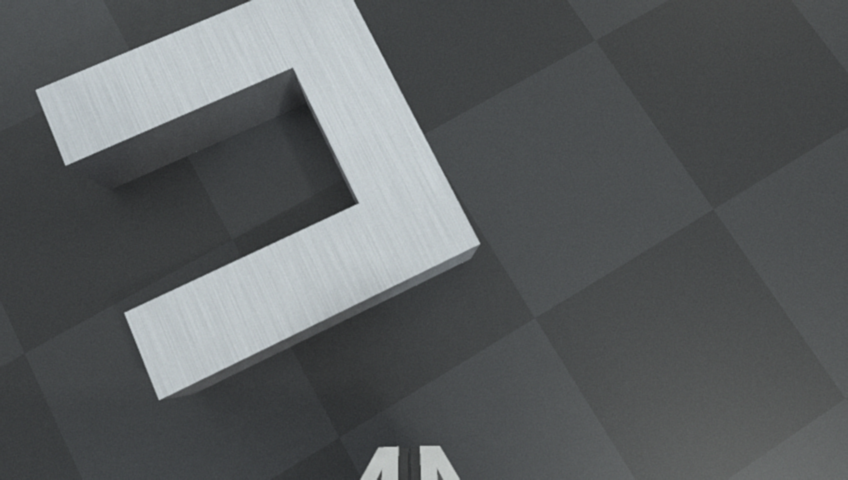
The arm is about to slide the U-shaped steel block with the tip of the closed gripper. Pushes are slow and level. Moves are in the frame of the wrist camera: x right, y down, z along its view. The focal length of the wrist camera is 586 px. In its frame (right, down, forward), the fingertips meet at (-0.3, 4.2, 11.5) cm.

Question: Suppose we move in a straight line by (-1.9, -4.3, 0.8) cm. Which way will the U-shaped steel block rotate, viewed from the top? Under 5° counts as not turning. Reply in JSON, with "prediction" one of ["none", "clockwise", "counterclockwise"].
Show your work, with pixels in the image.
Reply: The push goes from (409, 456) to (317, 239).
In the image, it goes mostly up.
The center of mass is at (285, 169). Projected to the push's height, it's at (280, 162).
The push's line passes through the center of mass.
Pushing up, through the center of mass, slides it with almost no turn.
Answer: {"prediction": "none"}

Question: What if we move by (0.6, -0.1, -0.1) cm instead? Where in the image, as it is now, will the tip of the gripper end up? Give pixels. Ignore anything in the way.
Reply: (441, 451)

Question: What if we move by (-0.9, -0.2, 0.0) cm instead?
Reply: (364, 444)
